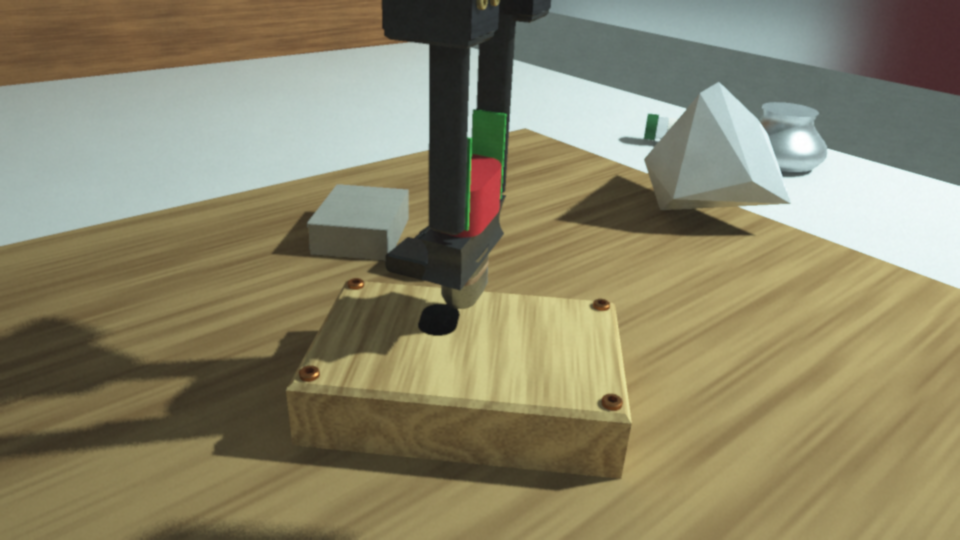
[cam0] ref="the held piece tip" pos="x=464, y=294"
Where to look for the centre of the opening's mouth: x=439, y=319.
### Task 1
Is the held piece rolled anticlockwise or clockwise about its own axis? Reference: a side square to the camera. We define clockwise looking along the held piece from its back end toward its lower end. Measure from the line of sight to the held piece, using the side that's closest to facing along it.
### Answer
Clockwise

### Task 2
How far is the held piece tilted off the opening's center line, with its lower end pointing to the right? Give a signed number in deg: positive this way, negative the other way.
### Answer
1

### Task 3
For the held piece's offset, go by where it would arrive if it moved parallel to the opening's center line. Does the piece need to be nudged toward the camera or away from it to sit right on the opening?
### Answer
Toward it

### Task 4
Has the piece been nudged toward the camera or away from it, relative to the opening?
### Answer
Away from it

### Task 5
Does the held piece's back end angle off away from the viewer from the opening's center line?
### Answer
No

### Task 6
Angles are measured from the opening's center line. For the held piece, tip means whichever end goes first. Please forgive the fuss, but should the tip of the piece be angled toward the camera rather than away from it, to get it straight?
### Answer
Yes

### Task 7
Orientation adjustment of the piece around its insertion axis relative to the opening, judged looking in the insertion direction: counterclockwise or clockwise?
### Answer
counterclockwise

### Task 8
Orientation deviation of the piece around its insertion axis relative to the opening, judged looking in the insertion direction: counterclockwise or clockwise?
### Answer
clockwise

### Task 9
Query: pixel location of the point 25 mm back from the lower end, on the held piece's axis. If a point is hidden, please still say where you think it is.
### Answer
x=465, y=231

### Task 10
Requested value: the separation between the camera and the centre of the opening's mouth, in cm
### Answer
23.6 cm

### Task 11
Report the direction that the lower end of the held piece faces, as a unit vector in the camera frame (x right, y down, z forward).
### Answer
[-0.03, 0.82, 0.57]

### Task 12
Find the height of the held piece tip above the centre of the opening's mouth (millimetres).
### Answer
8.0 mm

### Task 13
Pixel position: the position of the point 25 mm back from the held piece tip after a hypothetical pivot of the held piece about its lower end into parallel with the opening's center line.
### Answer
x=466, y=227

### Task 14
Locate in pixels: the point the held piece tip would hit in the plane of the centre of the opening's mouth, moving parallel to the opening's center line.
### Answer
x=463, y=314
